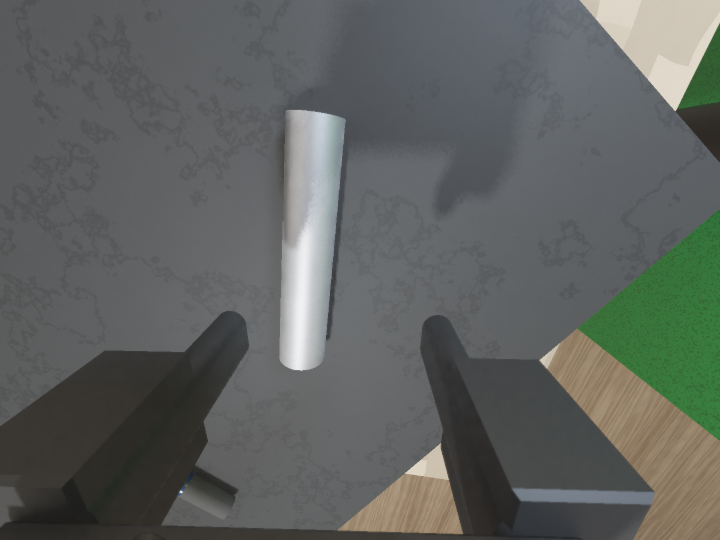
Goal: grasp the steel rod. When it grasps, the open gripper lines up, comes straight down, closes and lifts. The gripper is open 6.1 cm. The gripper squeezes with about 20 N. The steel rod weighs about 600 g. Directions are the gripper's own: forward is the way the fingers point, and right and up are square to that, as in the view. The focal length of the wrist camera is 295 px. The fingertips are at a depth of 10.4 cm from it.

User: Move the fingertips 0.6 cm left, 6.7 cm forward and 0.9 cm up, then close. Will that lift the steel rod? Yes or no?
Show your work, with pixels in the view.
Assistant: Open fingertips: [280, 252] and [389, 254]
Their height above the table: 0.8 cm
Way in: clear.
The fingers overlap it by 1.9 cm from their tips.
Width at the pads: 2.7 cm
Once gripped, the pads press on it head-on.
Weight: about 600 g
Center of mass: [308, 252], 0.1 cm horizontally from the middle of where it's gripped
The pads can hold that.
Answer: Yes

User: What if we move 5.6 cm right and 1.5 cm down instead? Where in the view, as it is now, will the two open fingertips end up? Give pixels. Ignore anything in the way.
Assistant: [403, 372] and [569, 375]

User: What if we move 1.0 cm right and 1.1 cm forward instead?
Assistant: [283, 318] and [440, 321]
